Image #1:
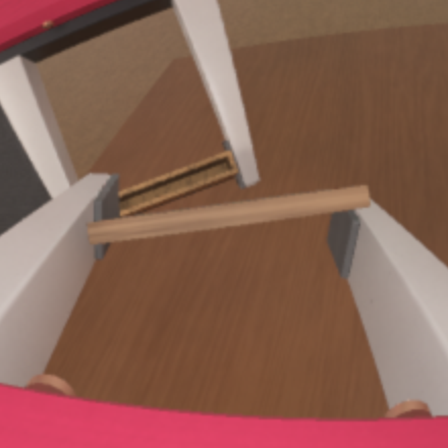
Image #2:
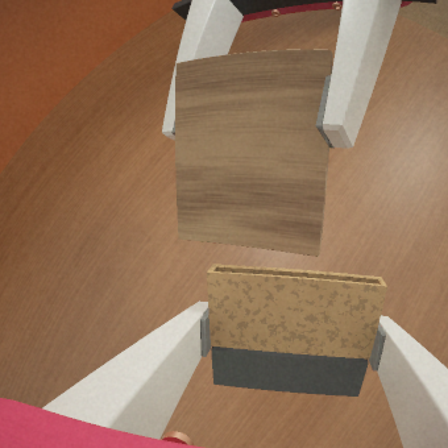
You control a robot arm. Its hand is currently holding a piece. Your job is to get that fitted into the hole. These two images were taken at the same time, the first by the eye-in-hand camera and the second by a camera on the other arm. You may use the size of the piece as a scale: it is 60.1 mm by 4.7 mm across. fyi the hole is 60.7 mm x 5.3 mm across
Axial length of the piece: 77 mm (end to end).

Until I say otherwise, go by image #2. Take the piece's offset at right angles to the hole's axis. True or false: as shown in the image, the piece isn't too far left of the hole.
False

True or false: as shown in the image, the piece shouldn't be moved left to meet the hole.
True

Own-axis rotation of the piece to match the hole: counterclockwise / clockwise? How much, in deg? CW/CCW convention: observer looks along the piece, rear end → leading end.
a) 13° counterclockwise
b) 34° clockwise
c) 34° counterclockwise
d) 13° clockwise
a

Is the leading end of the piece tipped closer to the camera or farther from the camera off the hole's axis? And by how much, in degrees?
0°

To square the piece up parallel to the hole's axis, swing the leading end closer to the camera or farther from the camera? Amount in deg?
0°

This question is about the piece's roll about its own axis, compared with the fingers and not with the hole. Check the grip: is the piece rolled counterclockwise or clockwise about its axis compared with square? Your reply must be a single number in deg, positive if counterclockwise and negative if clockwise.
+12

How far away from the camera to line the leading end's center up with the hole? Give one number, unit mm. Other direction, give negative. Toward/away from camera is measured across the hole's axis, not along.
-16.9

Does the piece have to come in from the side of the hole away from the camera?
Yes
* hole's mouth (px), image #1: (154, 190)
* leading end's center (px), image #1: (223, 209)
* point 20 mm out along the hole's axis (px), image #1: (147, 189)
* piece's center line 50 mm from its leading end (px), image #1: (226, 212)
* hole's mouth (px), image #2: (297, 273)
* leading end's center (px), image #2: (245, 244)
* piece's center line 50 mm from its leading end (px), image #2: (247, 118)
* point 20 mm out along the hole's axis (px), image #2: (302, 218)
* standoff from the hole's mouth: 4.8 mm
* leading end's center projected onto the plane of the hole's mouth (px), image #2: (244, 256)
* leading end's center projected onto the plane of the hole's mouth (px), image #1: (222, 209)

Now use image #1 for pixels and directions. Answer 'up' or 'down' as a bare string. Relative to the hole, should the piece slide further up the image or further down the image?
up

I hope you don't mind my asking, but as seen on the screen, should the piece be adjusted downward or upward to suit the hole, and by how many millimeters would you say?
Upward, 7.1 mm
